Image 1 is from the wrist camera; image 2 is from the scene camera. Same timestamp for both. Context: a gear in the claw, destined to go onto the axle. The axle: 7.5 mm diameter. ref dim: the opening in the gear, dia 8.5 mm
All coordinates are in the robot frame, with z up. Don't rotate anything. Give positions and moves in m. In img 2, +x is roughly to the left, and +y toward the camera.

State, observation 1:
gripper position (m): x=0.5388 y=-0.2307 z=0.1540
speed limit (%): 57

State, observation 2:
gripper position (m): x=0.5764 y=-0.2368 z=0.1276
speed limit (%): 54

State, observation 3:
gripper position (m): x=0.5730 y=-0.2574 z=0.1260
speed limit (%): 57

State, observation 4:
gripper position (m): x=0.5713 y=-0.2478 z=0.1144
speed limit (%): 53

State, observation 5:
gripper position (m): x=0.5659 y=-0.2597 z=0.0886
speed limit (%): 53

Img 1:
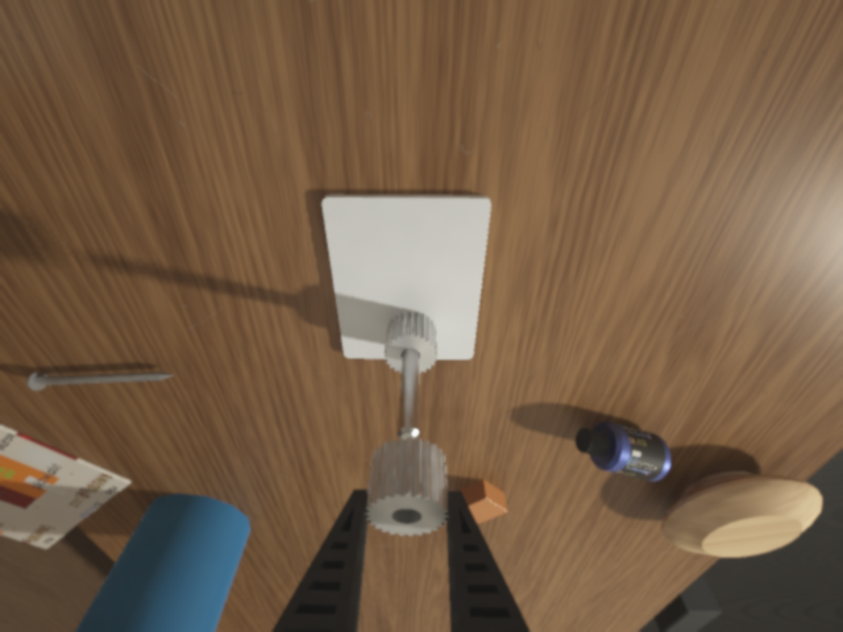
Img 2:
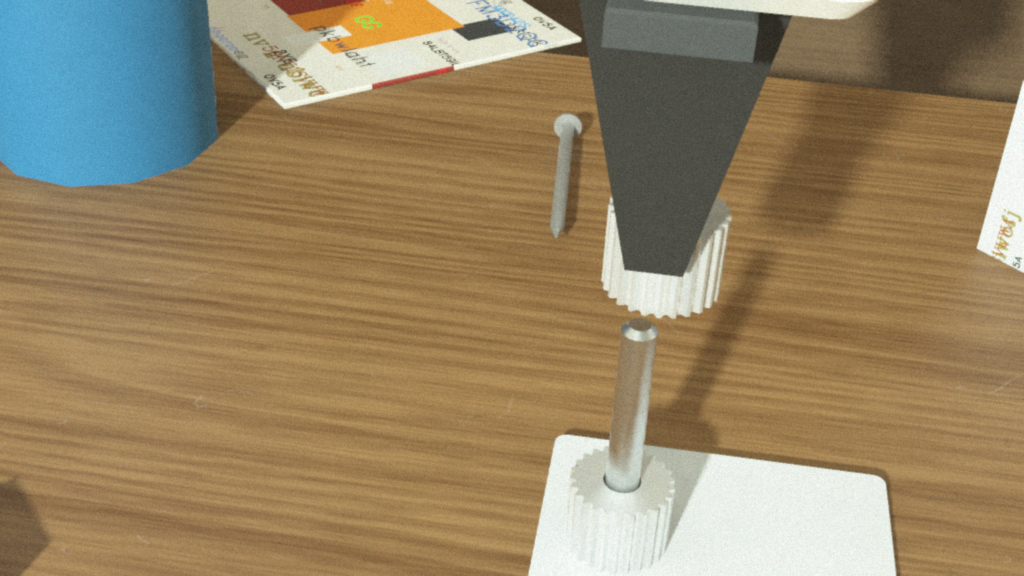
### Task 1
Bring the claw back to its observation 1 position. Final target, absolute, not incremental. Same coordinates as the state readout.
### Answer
x=0.5388 y=-0.2307 z=0.1540
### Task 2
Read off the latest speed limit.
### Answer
53%
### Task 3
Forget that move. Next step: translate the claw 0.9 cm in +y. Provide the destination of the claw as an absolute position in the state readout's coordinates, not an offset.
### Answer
x=0.5659 y=-0.2507 z=0.0886
